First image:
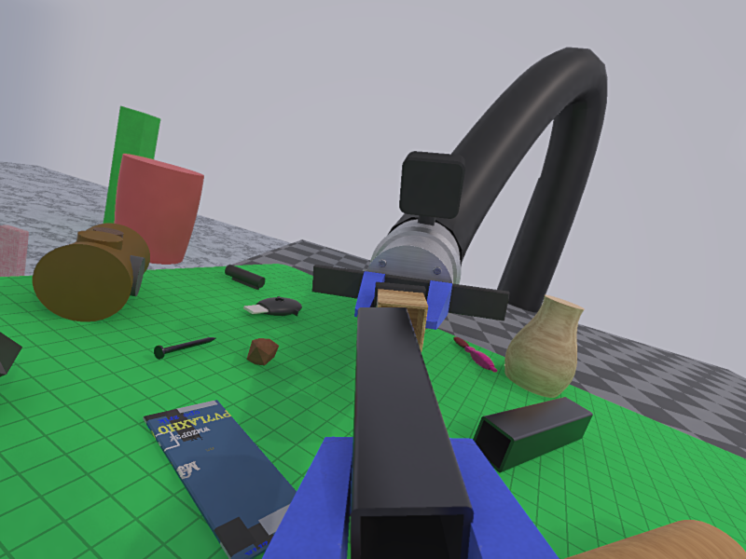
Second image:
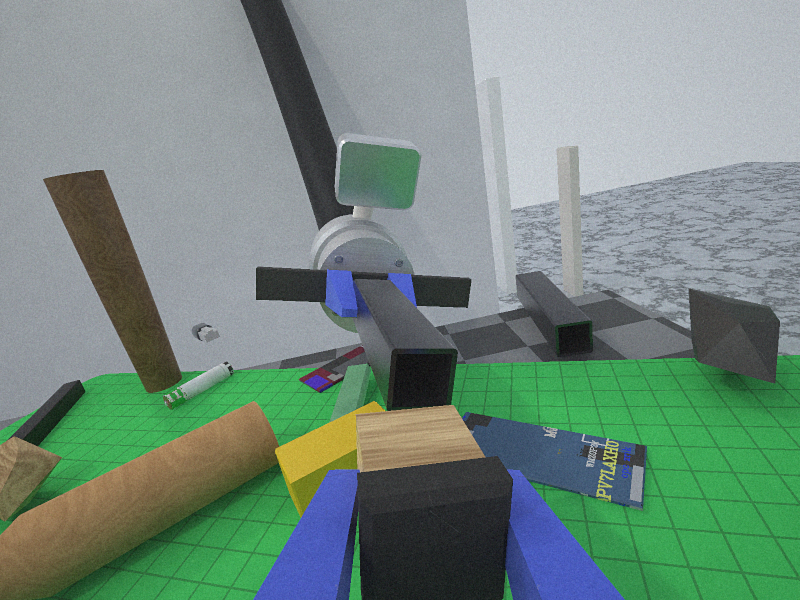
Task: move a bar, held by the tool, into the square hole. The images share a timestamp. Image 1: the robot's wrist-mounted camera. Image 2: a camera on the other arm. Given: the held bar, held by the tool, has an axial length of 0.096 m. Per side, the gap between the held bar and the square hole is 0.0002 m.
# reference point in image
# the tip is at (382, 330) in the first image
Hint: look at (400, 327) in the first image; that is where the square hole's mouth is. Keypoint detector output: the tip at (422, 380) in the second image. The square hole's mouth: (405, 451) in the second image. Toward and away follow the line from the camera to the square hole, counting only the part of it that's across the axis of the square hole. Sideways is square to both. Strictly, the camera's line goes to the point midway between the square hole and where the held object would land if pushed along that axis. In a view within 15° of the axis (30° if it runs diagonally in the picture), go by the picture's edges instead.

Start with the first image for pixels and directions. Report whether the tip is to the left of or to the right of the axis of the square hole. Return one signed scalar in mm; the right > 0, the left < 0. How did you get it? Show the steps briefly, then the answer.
Tip at (382, 330), square hole at (400, 327)
Gap along the axis ≈ 22.6 mm
Pushed straight in, it lands at (381, 311)
Its miss has a component of 17.2 px to the left
Scale that way ≈ 2.15 px/mm
Offset = 17.2 / 2.15 = 8.0 mm
Final answer: -8.0
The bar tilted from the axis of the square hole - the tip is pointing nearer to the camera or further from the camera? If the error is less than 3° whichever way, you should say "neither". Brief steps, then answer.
Tip at (382, 330)
50 mm back along its center line: (390, 399)
If it were straight, that would be at (384, 399)
The difference has a component of 1.1 px further from the camera
At about 3.14 px/mm, that's 1.1 / 3.14 = 0.4 mm
Its back end leans asin(0.4 / 50) = 0° that way
Final answer: neither
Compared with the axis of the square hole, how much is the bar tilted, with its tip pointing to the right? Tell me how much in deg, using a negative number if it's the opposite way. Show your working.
Tip at (382, 330)
50 mm back along its center line: (390, 399)
If it were straight, that would be at (384, 399)
The difference has a component of 6.7 px to the right
At about 3.55 px/mm, that's 6.7 / 3.55 = 1.9 mm
Its back end leans asin(1.9 / 50) = 2° that way, so its tip points to the left
Final answer: -2
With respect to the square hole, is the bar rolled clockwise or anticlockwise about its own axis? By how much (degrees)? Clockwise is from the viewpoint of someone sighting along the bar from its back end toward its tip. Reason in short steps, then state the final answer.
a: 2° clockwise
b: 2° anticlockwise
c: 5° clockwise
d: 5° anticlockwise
Across its tip, its midline runs from (357, 330) to (406, 330)
Matched to the square hole, that would run from (357, 328) to (406, 332)
So it's rolled about 5° anticlockwise
Final answer: d
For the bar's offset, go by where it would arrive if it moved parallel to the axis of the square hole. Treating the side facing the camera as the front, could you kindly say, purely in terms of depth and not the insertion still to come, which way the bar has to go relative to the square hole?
Toward the back
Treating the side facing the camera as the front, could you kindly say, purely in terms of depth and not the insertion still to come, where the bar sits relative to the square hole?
In front of it
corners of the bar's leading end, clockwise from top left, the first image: (357, 307), (407, 307), (406, 352), (357, 353)
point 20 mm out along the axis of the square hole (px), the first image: (403, 345)
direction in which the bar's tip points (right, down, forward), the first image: [-0.03, -0.26, 0.96]
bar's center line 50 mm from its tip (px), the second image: (389, 326)
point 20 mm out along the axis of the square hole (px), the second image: (391, 409)
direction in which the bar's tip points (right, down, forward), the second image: [0.22, 0.25, -0.94]
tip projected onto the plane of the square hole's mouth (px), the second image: (444, 421)
